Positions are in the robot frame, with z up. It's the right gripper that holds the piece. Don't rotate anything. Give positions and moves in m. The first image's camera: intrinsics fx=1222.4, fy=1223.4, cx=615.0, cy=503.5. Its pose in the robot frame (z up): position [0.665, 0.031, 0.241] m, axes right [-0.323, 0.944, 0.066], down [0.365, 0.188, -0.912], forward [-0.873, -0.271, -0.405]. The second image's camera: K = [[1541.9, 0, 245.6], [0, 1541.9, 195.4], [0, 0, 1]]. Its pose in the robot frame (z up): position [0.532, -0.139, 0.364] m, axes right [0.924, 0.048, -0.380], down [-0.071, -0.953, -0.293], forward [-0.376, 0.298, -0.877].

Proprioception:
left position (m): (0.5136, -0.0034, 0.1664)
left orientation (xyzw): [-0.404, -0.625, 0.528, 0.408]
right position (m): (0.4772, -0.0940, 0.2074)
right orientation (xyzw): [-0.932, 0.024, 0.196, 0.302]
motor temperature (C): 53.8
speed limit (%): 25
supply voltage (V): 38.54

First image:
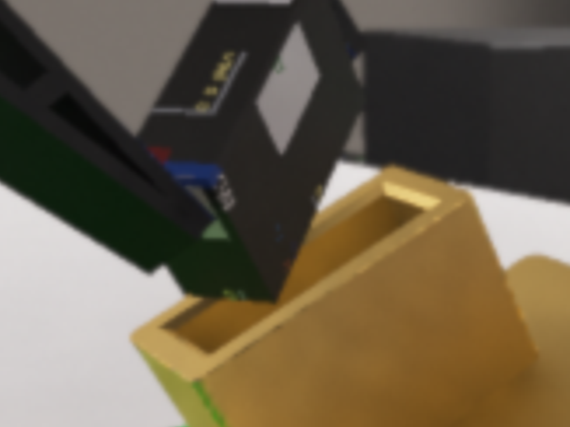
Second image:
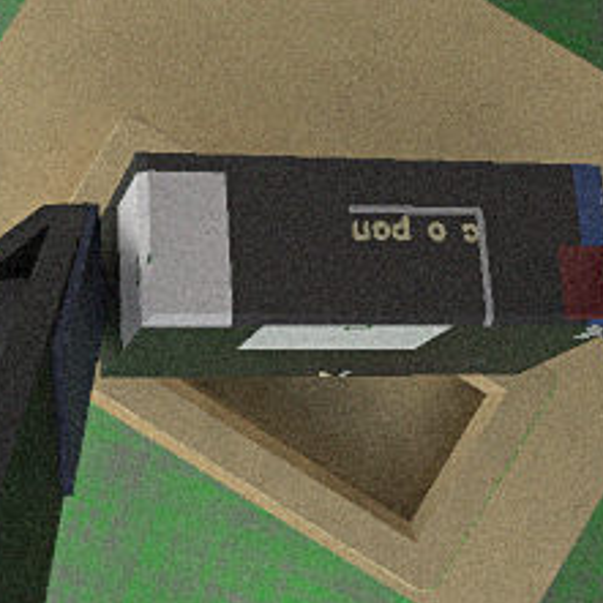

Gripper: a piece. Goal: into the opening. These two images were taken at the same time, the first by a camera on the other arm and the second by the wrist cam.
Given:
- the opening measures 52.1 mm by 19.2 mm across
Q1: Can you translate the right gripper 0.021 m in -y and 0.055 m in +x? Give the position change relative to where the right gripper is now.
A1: (0.0550, -0.0210, 0.0000)
